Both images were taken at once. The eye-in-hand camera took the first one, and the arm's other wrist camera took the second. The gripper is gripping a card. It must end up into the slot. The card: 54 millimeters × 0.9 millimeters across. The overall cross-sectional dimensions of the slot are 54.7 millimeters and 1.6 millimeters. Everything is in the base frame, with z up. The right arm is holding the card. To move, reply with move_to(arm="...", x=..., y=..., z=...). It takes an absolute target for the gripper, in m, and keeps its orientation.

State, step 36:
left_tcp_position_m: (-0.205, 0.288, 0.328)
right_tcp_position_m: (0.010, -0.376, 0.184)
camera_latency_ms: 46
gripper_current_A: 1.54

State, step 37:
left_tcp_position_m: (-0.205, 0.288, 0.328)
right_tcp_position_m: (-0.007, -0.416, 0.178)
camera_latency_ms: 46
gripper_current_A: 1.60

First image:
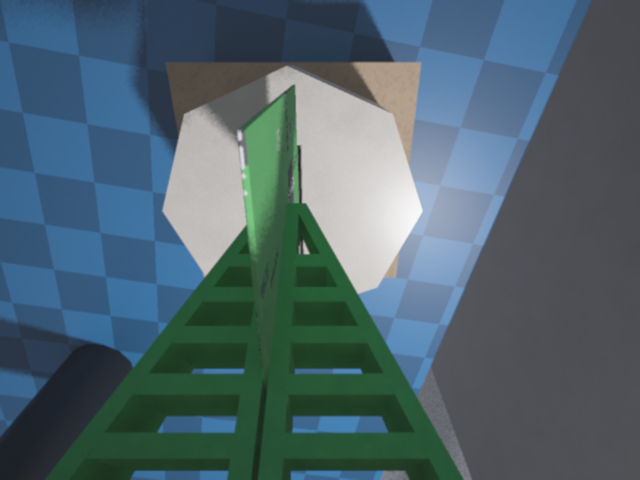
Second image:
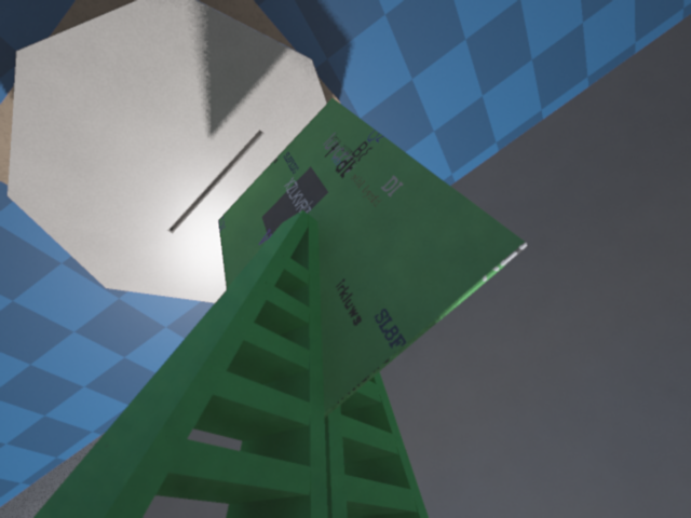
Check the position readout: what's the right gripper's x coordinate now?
-0.007 m
